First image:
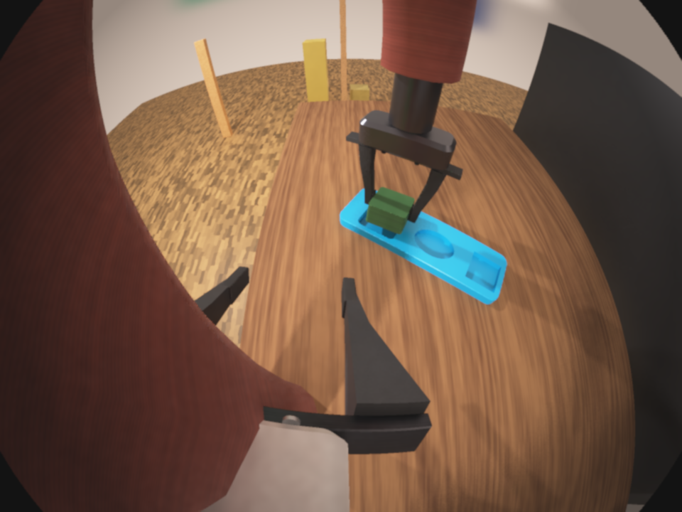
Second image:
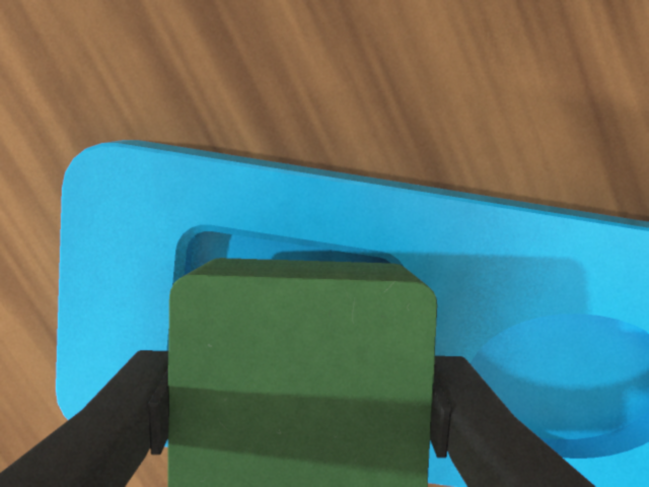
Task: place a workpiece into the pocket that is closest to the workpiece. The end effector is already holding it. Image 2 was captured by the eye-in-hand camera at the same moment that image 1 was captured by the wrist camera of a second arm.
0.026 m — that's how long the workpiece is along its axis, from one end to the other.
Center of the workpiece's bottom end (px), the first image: [388, 217]
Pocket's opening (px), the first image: [384, 217]
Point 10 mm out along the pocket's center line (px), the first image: [385, 212]
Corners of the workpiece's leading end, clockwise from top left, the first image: [378, 202], [410, 214], [400, 235], [364, 221]
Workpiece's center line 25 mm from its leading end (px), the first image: [392, 201]
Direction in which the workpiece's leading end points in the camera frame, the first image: [-0.06, 0.65, 0.76]
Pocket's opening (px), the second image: [280, 345]
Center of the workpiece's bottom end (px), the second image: [304, 362]
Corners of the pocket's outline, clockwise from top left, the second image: [186, 229], [402, 263], [364, 448], [168, 421]
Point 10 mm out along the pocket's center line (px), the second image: [276, 365]
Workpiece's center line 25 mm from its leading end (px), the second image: [300, 406]
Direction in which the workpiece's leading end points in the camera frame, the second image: [-0.01, -0.09, 1.00]
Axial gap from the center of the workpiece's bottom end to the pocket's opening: 5.5 mm
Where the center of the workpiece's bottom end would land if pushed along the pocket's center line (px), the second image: [305, 351]
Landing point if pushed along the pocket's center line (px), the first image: [388, 220]

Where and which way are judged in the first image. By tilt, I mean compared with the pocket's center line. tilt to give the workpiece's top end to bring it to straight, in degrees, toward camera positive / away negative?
+9°

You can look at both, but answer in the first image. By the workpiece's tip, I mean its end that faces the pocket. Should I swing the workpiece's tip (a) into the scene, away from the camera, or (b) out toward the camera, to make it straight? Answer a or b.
a

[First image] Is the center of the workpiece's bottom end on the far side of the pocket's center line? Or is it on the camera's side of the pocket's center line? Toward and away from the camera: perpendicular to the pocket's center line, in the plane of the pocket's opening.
Camera's side

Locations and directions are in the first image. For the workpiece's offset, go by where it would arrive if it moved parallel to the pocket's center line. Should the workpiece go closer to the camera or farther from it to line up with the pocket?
Farther

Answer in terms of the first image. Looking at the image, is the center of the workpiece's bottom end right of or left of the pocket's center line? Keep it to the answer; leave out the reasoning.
Right

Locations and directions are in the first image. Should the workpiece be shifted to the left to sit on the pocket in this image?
Yes

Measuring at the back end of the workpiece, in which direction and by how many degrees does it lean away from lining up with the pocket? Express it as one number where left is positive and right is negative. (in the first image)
-2°

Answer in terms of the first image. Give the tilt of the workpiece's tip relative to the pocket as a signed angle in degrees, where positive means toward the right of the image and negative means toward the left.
-2°

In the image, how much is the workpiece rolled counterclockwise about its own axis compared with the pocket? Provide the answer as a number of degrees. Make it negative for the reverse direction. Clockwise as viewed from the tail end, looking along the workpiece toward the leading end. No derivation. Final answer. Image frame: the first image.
7

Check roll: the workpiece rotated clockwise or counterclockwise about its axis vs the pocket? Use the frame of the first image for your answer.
Counterclockwise

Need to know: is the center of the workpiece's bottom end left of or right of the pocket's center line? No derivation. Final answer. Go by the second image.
Right

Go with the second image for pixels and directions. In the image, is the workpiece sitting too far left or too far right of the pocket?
Right
